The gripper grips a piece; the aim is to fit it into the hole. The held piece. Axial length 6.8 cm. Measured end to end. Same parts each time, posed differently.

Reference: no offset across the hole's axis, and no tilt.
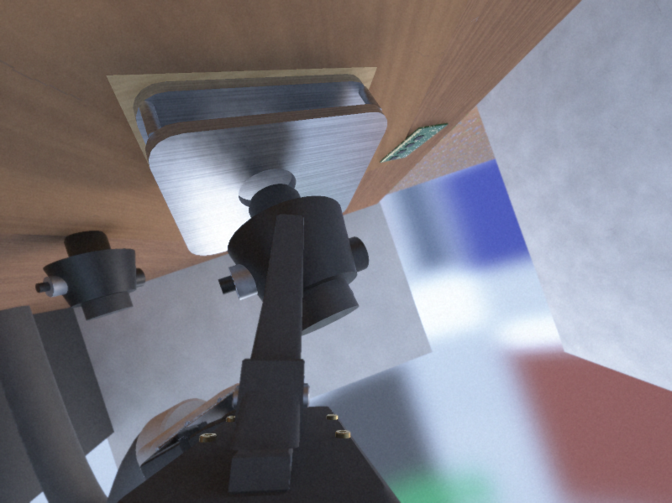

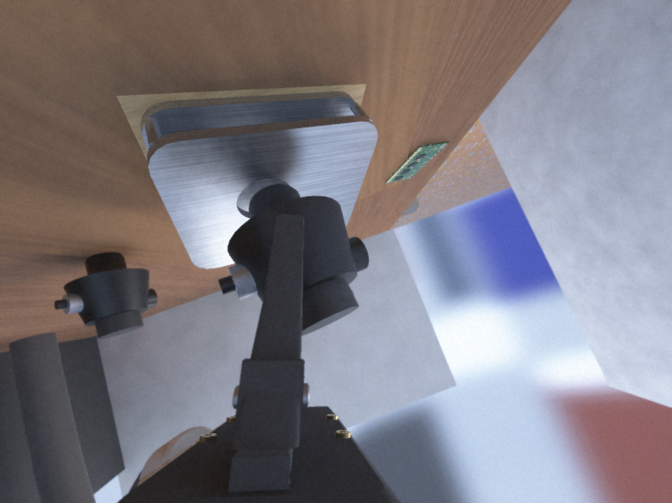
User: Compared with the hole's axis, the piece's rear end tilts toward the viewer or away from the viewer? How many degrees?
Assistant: 8 deg away

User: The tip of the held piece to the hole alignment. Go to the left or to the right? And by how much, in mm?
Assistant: 3.4 mm left
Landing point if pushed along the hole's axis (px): (268, 190)
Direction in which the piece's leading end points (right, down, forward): [-0.43, -0.85, 0.30]

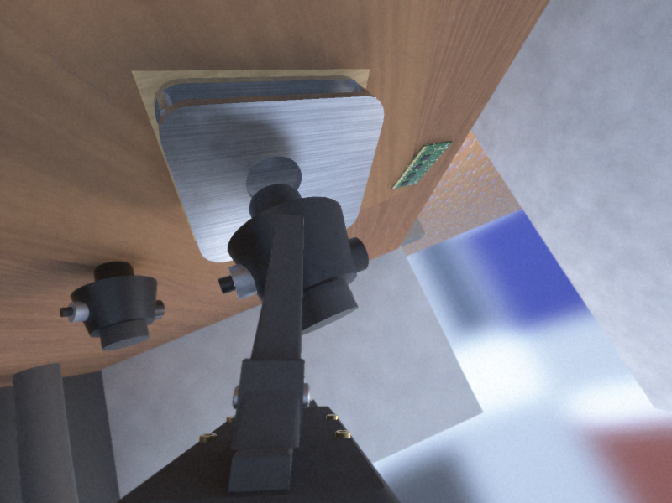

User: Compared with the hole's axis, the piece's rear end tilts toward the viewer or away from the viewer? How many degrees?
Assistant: 16 deg away

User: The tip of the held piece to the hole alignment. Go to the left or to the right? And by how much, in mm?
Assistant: 5.0 mm right
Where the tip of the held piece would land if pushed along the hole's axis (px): (266, 185)
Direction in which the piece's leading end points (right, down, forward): [-0.42, -0.86, 0.29]

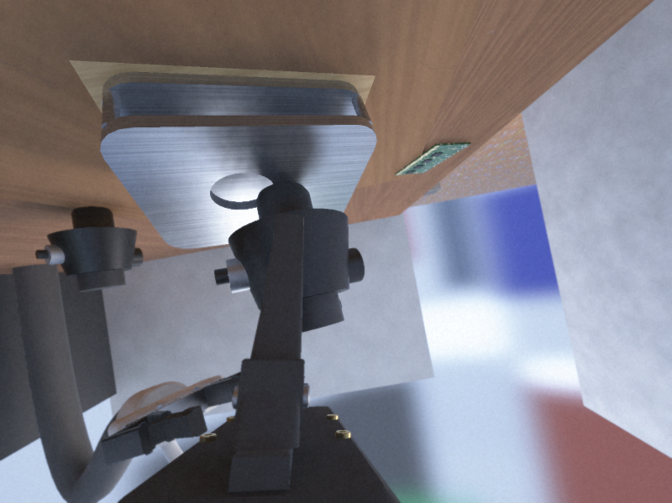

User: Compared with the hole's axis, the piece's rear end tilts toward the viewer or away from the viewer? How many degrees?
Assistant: 9 deg away

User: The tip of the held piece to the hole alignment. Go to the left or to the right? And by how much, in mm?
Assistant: 18.2 mm left
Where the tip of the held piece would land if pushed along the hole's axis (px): (280, 187)
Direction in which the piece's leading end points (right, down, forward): [-0.24, -0.95, 0.19]

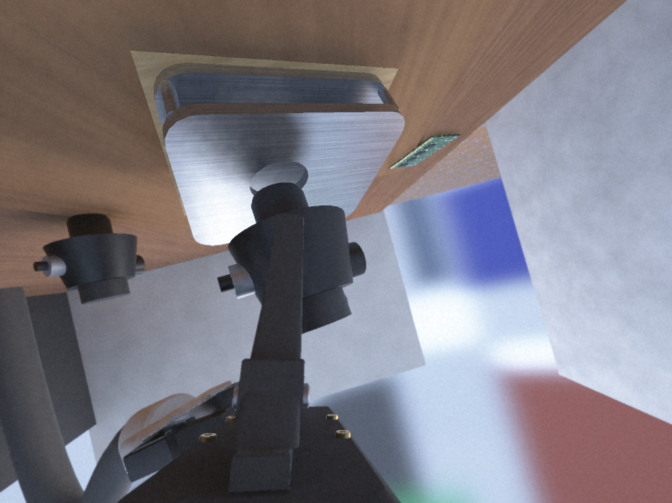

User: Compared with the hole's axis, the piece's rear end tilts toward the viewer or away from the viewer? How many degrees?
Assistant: 9 deg away

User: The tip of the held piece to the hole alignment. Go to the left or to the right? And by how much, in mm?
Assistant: 4.0 mm right
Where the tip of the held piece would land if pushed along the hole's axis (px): (272, 184)
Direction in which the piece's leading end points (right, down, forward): [-0.34, -0.92, 0.17]
